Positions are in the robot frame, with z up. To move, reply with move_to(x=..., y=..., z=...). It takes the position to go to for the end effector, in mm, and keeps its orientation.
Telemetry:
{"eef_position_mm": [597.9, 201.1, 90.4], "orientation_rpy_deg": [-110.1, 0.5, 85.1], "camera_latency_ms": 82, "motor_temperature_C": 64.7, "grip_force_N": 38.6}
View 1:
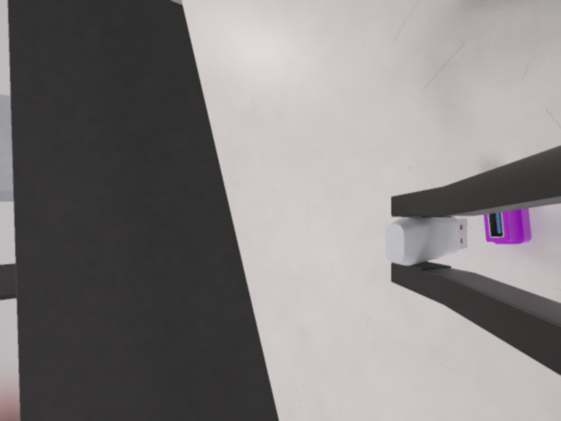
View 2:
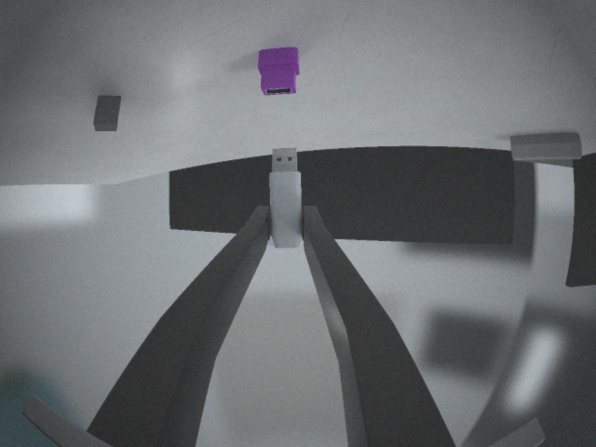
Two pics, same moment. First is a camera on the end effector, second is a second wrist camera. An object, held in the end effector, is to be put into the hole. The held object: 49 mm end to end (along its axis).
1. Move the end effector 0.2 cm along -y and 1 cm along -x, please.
move_to(x=587.9, y=199.1, z=90.4)
